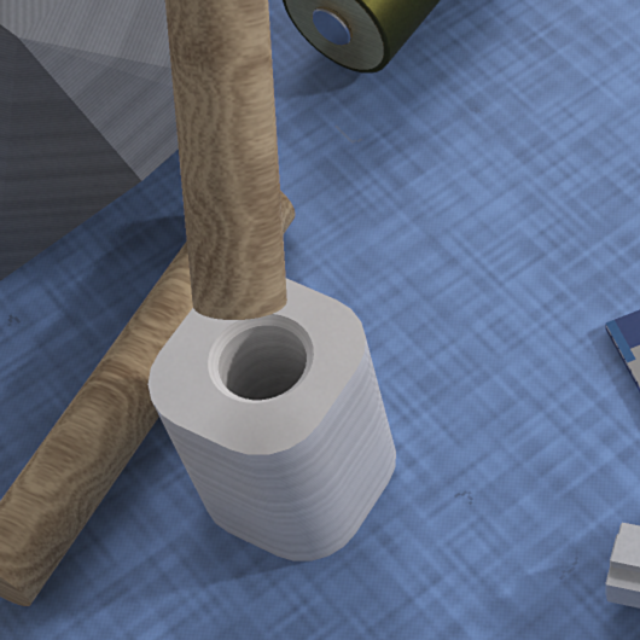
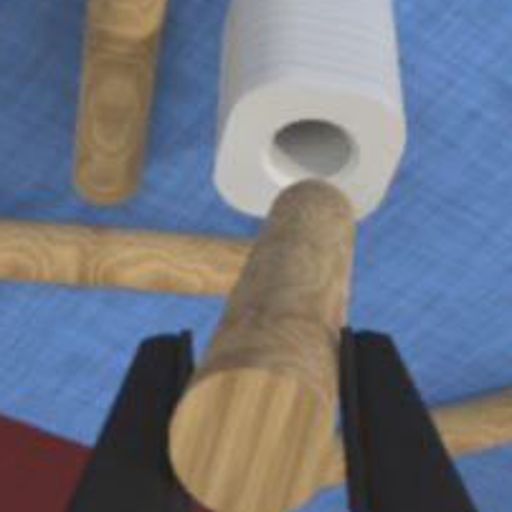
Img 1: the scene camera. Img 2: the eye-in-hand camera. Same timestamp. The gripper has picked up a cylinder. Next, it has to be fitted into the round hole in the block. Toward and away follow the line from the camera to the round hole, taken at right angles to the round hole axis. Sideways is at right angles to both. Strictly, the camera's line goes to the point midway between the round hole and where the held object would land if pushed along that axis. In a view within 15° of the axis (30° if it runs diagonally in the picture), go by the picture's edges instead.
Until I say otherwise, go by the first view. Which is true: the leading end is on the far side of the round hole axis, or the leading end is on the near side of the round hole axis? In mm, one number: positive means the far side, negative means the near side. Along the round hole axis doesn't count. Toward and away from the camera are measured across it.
0
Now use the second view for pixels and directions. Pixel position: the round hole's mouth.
[310, 156]
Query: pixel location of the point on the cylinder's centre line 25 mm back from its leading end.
[301, 260]
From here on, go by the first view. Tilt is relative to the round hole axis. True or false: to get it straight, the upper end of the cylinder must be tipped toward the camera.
True
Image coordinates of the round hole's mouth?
[260, 357]
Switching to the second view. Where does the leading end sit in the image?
[312, 221]
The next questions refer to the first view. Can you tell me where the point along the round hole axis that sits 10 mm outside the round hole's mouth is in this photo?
[247, 322]
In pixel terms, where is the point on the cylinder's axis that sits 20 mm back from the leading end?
[230, 172]
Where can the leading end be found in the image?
[240, 302]
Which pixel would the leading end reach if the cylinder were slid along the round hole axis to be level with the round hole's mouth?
[260, 357]
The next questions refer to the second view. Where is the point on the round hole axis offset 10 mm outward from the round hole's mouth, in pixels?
[311, 198]
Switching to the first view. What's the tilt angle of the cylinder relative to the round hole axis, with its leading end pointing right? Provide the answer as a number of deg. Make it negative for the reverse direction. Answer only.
-15
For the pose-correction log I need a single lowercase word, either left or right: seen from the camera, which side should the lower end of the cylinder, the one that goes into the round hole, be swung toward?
right
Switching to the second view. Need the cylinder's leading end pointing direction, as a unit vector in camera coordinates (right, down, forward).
[0.08, -0.27, 0.96]
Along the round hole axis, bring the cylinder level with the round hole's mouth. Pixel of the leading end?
[310, 156]
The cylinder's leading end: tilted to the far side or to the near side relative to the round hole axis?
Far side
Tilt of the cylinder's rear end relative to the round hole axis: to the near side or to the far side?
Near side
